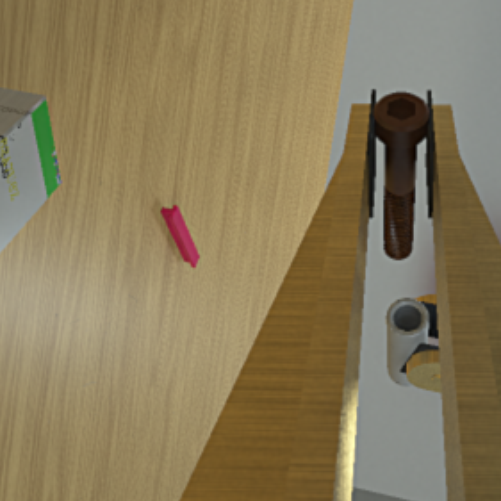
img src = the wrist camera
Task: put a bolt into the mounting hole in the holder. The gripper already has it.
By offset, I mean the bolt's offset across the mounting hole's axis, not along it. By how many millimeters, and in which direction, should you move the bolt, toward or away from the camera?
5.5 mm away from the camera
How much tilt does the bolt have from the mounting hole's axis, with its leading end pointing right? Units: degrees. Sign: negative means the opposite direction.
-1
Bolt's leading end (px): [398, 248]
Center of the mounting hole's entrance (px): [407, 316]
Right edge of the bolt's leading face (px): [412, 248]
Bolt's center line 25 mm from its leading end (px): [399, 190]
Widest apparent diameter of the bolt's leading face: 28 px
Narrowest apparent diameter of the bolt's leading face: 24 px
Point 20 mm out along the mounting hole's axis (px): [408, 283]
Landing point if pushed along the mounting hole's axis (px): [398, 332]
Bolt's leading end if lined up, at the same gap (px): [409, 231]
